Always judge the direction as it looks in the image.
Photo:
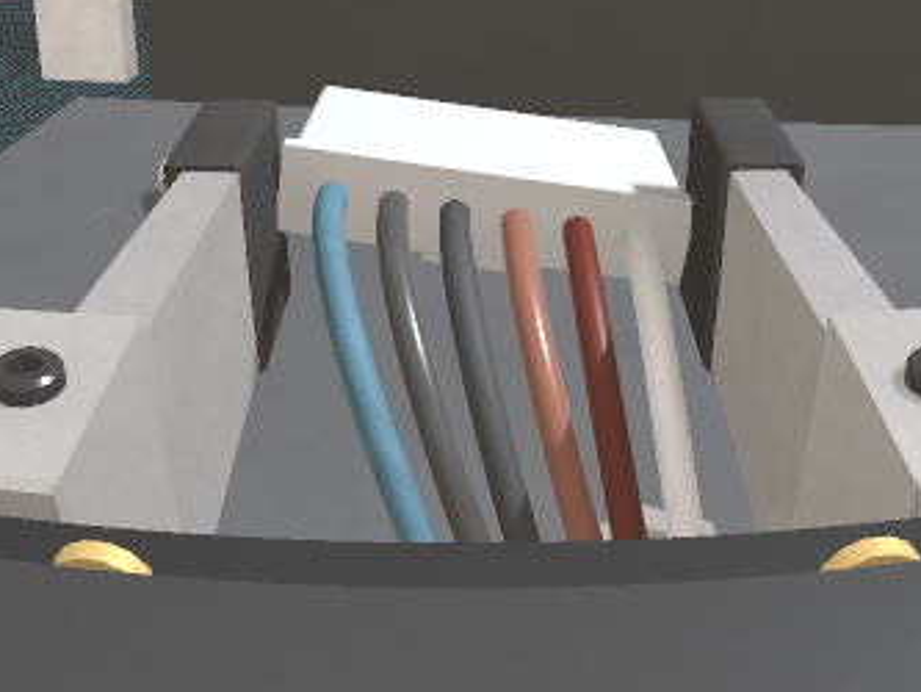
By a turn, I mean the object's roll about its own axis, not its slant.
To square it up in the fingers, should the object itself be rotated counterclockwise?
Yes
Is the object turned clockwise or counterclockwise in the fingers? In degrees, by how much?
Clockwise, 8°
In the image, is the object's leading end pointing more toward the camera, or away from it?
Away
